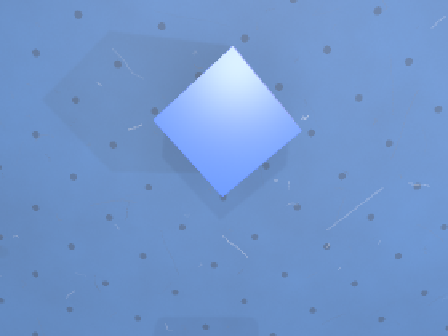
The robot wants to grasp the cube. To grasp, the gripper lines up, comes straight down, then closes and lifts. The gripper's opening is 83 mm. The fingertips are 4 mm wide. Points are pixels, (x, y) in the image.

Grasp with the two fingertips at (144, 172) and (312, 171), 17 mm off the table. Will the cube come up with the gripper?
No.
